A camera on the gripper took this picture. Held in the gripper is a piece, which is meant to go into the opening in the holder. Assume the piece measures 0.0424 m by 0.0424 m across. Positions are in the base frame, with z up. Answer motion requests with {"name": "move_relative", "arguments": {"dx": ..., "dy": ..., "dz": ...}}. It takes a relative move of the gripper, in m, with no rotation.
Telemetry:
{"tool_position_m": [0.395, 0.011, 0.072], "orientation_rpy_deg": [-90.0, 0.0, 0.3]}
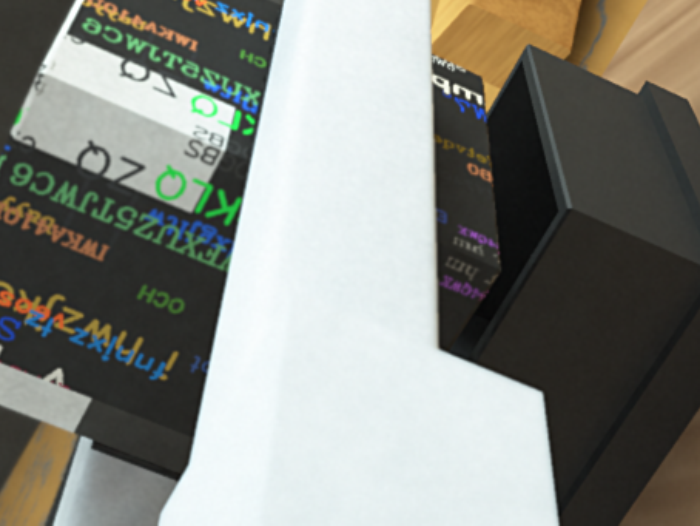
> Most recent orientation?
[-90.0, 0.0, 0.3]

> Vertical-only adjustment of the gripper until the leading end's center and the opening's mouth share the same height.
{"name": "move_relative", "arguments": {"dx": 0.000, "dy": 0.000, "dz": -0.011}}
